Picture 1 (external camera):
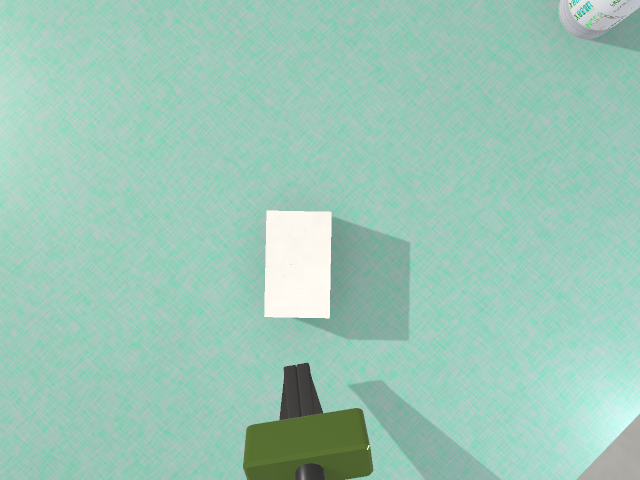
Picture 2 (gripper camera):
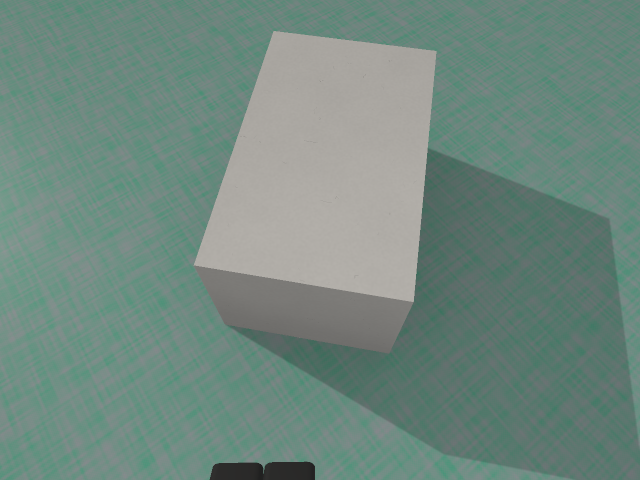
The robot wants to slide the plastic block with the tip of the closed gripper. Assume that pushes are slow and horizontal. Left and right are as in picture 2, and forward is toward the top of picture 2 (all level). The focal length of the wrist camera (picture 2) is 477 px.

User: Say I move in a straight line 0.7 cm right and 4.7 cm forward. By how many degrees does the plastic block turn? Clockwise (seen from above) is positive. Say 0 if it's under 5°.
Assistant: 0

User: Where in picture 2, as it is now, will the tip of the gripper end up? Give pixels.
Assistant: [305, 256]

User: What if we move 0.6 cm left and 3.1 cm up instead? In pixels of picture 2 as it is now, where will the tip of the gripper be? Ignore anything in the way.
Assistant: [191, 470]

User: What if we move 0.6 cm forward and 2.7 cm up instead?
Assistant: [248, 426]

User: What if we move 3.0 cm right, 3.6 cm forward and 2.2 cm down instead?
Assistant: [394, 329]

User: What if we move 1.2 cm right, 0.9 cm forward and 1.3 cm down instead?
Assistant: [325, 435]
